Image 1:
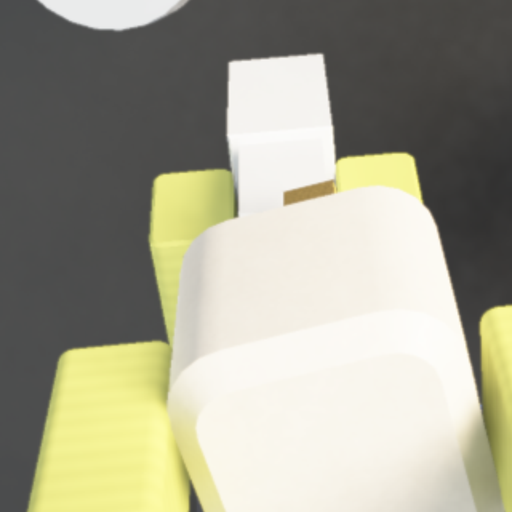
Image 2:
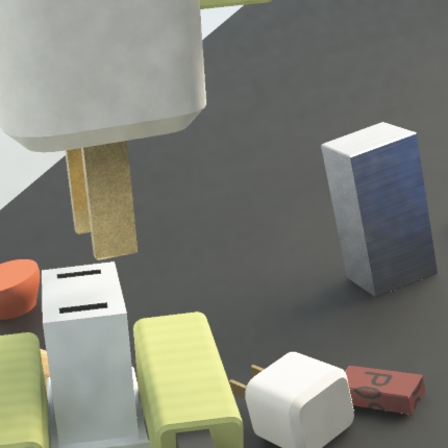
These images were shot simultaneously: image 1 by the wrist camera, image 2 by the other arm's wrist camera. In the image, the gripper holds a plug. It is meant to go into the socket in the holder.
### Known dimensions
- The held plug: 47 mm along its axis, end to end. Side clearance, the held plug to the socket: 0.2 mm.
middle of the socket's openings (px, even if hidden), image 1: [291, 274]
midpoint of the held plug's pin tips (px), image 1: [322, 232]
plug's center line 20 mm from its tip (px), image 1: [330, 322]
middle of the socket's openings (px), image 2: [81, 290]
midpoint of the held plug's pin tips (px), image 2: [105, 242]
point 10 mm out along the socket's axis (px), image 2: [73, 225]
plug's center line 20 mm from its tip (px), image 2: [90, 113]
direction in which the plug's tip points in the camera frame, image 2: [0.11, 0.93, 0.34]
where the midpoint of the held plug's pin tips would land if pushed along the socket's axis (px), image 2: [107, 266]
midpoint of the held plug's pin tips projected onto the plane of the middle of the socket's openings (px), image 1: [321, 217]
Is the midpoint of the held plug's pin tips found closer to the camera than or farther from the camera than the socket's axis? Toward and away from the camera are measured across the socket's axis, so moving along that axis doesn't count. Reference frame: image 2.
farther
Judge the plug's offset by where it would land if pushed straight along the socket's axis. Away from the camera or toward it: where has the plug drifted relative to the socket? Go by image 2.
Away from it
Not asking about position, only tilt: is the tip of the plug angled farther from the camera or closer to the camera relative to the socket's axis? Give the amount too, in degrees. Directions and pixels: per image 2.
0 degrees
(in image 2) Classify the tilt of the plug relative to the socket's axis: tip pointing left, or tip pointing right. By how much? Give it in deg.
0 degrees
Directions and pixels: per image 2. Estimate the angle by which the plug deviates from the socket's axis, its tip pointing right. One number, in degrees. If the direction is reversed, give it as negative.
0
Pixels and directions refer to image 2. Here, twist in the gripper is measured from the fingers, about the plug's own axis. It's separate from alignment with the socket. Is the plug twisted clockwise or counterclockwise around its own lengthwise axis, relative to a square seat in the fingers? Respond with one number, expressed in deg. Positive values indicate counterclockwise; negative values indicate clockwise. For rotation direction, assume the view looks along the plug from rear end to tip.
10
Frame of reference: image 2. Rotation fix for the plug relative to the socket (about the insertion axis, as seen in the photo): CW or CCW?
CW
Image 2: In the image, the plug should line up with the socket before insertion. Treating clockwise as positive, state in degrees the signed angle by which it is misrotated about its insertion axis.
-10°
